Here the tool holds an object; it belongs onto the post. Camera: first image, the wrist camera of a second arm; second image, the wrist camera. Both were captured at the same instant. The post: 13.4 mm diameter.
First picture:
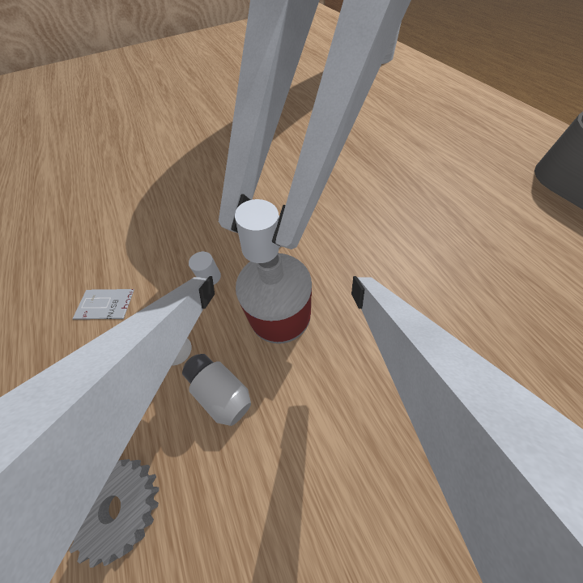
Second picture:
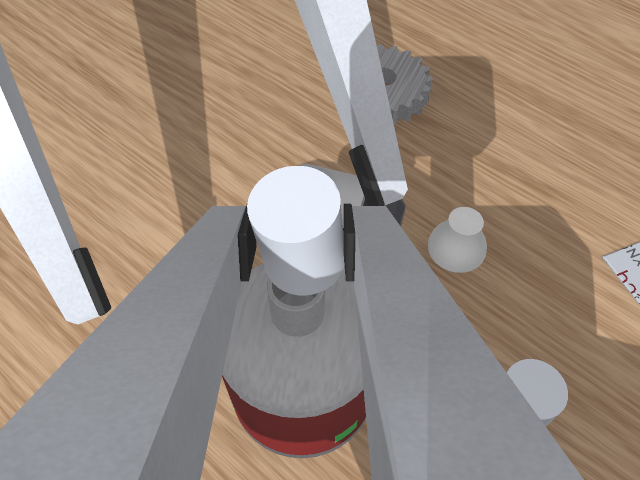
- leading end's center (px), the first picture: (260, 248)
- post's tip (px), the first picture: (268, 259)
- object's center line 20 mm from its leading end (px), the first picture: (257, 217)
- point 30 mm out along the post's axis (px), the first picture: (258, 214)
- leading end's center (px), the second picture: (305, 259)
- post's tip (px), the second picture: (295, 284)
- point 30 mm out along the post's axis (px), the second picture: (290, 206)
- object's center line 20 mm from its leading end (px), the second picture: (294, 208)
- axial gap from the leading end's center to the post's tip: 8.8 mm
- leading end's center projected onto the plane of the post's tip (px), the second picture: (305, 279)
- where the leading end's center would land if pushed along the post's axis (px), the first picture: (263, 259)
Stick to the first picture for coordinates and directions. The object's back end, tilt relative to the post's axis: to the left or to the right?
right
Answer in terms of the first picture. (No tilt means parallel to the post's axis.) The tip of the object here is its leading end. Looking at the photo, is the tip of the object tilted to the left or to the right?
To the left.
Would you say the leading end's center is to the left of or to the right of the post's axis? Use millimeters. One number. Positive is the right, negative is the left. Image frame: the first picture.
-2.6
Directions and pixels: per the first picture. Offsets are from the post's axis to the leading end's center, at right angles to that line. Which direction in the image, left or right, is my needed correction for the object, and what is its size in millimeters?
Right, 2.6 mm
